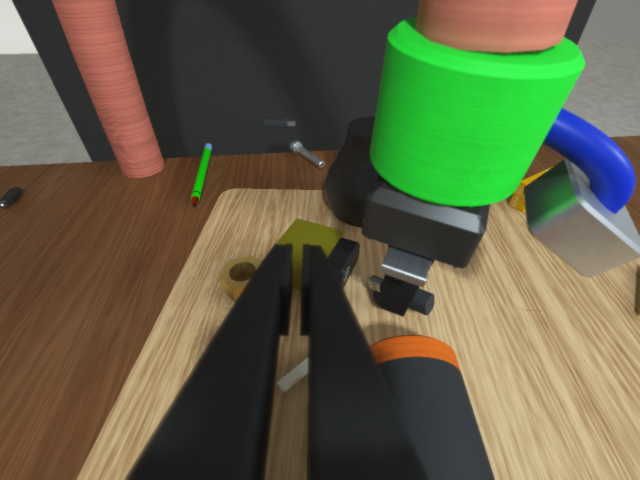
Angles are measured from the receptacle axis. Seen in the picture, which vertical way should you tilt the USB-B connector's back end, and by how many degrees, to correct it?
Up, 4°

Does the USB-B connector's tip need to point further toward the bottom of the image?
Yes

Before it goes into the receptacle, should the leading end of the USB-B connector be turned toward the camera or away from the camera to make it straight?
toward
